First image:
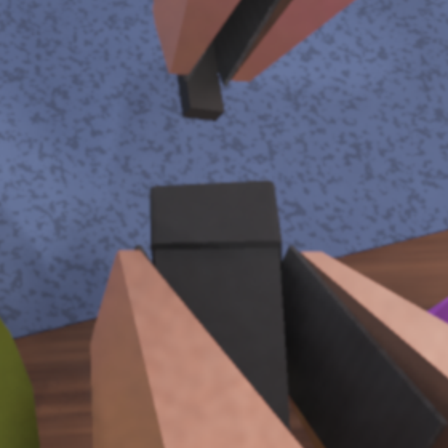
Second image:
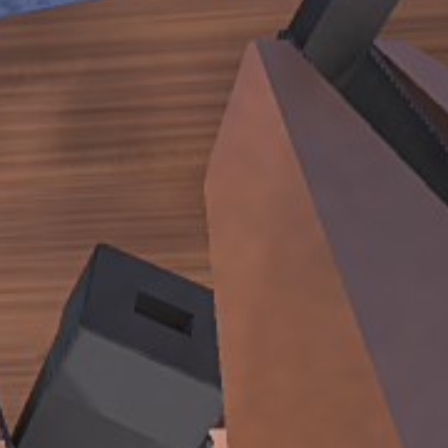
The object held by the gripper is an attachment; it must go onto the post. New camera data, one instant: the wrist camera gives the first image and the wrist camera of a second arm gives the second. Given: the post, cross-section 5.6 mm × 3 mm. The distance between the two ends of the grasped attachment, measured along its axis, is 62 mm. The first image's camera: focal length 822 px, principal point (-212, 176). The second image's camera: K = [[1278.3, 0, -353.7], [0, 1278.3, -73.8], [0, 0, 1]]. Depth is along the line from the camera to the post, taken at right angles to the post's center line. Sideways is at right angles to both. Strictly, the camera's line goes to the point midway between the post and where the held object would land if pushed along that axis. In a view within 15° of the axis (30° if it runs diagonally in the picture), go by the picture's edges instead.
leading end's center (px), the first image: (211, 211)
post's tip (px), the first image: (203, 114)
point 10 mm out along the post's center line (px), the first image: (211, 166)
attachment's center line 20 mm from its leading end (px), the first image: (219, 325)
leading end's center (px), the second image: (164, 313)
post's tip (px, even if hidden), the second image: (241, 185)
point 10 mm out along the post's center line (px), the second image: (208, 241)
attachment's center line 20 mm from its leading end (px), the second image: (97, 422)
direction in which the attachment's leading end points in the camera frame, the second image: [0.15, -0.80, -0.58]
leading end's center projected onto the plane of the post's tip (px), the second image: (225, 207)
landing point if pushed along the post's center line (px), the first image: (196, 103)
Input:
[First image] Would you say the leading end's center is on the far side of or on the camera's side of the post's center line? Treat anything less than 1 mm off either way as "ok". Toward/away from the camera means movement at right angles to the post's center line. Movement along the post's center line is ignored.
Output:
camera's side
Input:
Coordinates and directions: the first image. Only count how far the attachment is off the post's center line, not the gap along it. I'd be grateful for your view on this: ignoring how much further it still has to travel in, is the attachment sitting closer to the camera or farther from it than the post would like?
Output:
closer
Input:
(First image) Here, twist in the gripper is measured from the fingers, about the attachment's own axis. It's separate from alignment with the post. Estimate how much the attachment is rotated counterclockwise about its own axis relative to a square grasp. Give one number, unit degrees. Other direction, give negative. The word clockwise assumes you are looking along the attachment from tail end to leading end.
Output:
+24
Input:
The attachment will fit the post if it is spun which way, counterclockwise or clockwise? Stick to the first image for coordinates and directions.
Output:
clockwise
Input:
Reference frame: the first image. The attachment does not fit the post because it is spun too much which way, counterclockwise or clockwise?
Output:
counterclockwise
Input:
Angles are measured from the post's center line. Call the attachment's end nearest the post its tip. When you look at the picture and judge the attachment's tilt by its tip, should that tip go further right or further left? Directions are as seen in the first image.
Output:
The tip should go further left.
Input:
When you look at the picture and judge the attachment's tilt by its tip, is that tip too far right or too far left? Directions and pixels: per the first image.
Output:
The tip is too far right.
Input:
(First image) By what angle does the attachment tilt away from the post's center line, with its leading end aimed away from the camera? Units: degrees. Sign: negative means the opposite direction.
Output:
+11
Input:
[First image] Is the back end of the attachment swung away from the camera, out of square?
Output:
No
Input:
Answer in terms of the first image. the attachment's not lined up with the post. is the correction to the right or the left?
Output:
to the right
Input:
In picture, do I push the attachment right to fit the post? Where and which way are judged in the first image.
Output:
Yes
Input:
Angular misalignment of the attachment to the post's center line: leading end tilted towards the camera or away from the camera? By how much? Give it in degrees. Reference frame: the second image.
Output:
away, 12°
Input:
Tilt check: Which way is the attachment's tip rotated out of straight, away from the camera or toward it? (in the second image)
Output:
The tip is rotated 12° away from the camera.
